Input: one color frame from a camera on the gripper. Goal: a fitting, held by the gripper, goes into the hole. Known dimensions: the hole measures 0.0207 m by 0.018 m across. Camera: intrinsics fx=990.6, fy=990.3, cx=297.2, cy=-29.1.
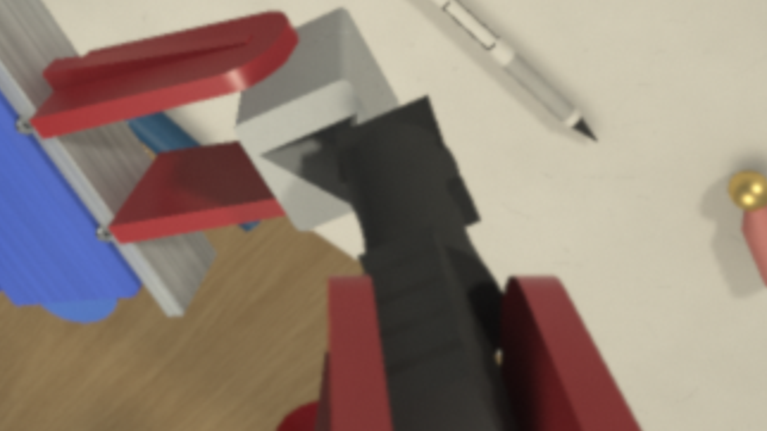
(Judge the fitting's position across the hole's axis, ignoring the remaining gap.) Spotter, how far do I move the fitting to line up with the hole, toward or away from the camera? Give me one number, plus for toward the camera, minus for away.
-6.9 mm
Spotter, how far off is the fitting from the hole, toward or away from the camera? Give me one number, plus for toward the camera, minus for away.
+6.9 mm
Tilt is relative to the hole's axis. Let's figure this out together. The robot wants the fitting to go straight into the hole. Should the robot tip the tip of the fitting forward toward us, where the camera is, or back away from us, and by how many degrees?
Forward toward us, 10 degrees.
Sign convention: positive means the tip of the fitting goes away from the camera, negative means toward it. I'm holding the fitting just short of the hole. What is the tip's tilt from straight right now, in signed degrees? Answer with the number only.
10
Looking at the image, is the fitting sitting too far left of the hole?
No
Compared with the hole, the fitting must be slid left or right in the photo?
Left
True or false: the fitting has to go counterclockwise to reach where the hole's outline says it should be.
True.
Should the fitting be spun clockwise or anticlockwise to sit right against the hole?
anticlockwise
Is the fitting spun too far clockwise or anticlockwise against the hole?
clockwise
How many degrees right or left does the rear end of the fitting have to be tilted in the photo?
2° left.
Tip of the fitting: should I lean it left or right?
Right.
